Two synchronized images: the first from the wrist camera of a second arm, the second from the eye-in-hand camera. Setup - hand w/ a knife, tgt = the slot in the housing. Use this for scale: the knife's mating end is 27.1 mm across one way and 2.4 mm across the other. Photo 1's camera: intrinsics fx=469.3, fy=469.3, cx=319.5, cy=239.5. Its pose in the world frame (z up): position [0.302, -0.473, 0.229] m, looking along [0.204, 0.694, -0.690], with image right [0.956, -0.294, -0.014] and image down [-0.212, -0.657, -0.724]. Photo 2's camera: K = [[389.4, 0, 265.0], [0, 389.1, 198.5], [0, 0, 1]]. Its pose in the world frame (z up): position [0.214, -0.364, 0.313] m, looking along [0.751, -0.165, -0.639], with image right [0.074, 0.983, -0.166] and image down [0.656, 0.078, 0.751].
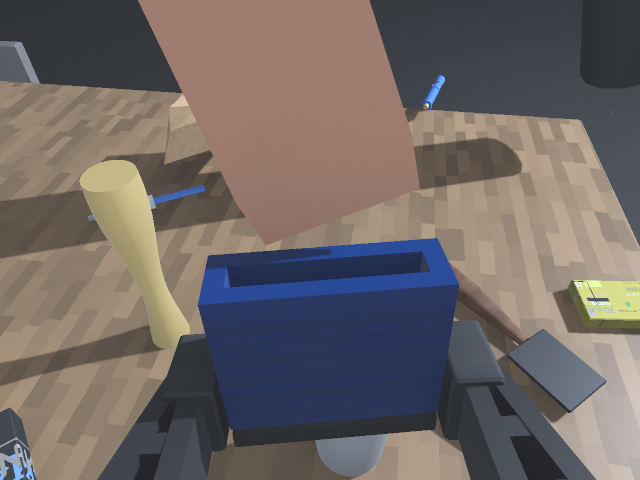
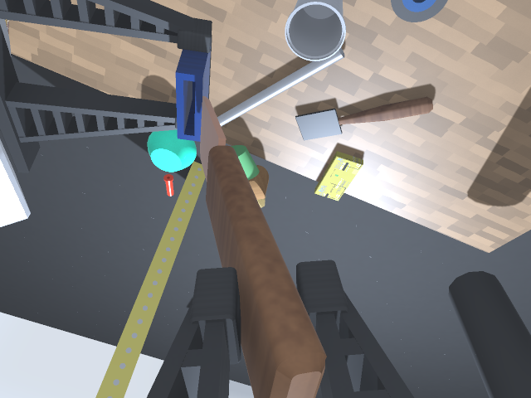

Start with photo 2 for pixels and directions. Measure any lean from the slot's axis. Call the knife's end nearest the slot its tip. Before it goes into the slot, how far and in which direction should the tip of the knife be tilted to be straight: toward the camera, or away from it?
20° toward the camera
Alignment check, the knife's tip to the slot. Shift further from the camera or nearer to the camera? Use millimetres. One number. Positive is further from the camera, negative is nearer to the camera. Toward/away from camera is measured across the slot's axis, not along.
-1.9
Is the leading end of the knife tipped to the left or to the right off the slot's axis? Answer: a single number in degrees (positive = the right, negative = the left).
-10
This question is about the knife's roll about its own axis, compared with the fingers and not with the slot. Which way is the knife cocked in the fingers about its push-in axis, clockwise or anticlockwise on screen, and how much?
clockwise, 11°
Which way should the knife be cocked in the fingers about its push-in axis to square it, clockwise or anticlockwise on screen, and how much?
anticlockwise, 11°
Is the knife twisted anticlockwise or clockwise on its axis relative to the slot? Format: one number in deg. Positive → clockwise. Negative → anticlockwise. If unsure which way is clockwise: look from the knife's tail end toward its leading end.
+1
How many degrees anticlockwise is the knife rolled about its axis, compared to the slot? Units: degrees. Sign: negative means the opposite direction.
-1
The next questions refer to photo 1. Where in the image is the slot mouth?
(326, 269)
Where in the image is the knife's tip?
(340, 216)
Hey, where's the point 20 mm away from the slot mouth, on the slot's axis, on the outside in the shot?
(320, 140)
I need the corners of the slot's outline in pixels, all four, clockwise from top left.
(226, 266), (422, 251), (430, 271), (223, 287)
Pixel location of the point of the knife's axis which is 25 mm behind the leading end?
(274, 51)
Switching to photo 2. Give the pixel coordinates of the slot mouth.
(189, 109)
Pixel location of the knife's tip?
(202, 123)
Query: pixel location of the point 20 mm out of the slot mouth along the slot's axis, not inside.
(182, 139)
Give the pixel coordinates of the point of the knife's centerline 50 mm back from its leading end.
(220, 179)
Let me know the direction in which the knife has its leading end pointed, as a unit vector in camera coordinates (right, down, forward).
[-0.26, -0.53, 0.81]
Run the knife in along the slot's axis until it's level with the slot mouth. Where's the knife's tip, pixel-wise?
(203, 117)
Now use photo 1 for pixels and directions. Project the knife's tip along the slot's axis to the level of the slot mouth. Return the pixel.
(341, 241)
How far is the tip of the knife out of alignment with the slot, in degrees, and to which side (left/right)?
19 degrees, right
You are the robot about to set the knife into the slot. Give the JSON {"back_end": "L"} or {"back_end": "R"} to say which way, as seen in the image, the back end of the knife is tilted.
{"back_end": "L"}
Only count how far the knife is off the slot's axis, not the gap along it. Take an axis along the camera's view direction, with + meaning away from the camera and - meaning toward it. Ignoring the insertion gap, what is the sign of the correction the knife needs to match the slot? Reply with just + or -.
-
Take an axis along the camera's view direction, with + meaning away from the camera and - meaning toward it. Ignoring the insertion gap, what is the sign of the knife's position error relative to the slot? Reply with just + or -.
+
